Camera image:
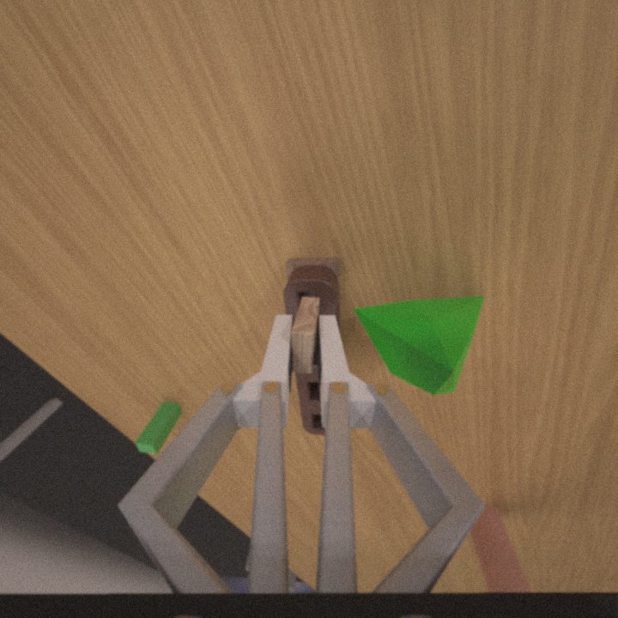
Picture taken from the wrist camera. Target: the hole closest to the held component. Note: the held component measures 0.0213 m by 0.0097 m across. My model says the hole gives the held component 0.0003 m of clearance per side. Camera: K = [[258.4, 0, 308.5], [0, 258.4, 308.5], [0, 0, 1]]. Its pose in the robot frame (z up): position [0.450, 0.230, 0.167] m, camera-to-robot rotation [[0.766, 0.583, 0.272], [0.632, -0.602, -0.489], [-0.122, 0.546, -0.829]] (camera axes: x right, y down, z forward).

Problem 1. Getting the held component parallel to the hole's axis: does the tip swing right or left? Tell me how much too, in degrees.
0 degrees

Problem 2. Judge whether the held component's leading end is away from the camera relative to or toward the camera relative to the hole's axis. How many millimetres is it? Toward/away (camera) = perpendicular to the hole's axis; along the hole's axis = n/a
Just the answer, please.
Toward, 3.9 mm

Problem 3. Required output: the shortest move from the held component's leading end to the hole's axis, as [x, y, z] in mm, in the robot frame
[-0.2, -4.6, 0.0]

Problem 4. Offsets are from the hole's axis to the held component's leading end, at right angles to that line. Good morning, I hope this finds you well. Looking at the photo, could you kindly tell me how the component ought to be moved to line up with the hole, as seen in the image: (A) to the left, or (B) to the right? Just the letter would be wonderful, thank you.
A

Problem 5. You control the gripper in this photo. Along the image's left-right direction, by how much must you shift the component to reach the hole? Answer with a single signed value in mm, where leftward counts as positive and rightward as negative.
+2.4 mm

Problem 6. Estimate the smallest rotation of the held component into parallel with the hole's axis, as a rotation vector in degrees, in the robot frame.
[9, 5, 0]

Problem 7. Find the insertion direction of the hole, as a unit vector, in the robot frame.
[0.00, 0.00, -1.00]

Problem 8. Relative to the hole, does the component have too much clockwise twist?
Yes.

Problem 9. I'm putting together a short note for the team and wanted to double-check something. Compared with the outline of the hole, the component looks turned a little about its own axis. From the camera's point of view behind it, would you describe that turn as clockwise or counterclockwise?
Clockwise

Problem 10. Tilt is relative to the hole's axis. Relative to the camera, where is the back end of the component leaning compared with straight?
Toward the camera

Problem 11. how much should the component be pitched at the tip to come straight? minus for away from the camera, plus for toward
+10°
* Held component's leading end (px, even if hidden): [310, 313]
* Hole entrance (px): [307, 308]
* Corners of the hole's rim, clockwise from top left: [297, 293], [314, 292], [316, 322], [301, 322]
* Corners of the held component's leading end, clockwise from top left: [303, 297], [317, 298], [316, 329], [303, 328]
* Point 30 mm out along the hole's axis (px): [300, 338]
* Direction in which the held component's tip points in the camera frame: [0.09, -0.40, 0.91]
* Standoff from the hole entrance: 10.9 mm
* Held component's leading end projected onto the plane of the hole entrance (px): [312, 303]
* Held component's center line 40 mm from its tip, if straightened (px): [300, 362]
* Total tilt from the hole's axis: 10 degrees
